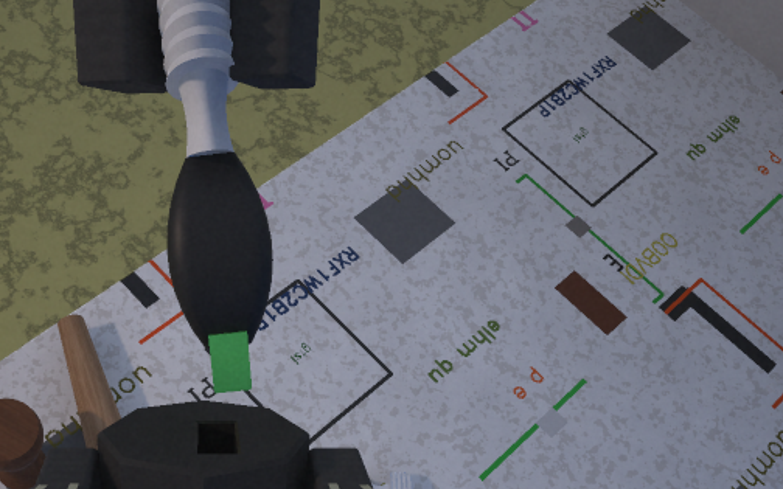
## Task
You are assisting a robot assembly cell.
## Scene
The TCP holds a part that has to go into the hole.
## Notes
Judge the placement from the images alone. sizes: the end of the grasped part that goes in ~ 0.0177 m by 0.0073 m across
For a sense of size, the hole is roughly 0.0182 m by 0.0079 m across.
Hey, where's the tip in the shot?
(231, 382)
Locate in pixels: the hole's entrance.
(217, 436)
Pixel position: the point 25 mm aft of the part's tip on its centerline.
(219, 256)
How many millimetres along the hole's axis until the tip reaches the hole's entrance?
10.1 mm
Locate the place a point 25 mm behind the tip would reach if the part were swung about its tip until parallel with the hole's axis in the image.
(233, 256)
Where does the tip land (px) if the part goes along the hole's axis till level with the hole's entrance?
(230, 428)
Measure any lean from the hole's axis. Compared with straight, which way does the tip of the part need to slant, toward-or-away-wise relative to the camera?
Away from the camera
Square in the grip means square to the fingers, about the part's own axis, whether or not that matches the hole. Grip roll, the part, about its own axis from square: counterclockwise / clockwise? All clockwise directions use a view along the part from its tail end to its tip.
Counterclockwise
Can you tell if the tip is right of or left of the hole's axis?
Right
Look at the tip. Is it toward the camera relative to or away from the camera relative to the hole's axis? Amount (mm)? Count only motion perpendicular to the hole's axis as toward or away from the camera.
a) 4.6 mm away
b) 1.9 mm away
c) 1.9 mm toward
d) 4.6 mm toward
a
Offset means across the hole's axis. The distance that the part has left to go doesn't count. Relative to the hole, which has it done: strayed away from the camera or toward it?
away
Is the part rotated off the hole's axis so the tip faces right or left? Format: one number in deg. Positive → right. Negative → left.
6
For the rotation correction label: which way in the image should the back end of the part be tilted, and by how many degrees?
Right, 6°
